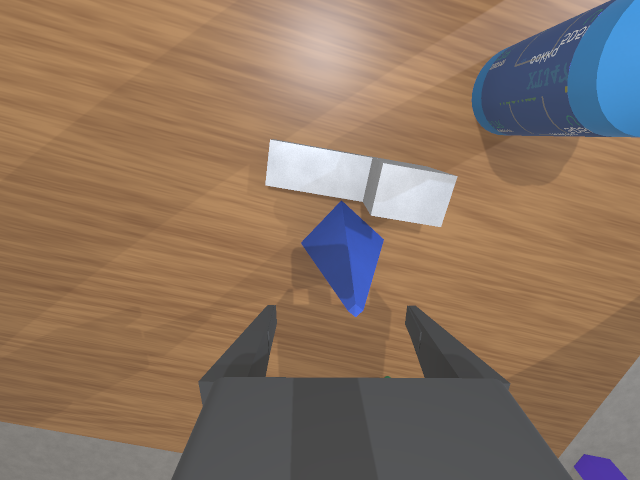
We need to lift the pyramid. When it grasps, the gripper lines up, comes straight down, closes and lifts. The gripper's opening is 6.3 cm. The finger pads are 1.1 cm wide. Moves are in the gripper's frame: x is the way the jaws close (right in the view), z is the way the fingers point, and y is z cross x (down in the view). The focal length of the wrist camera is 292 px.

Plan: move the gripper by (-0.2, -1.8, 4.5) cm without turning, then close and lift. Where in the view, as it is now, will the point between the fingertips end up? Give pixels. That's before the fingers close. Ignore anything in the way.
(334, 246)

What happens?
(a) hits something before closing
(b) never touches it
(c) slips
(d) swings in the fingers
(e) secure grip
b
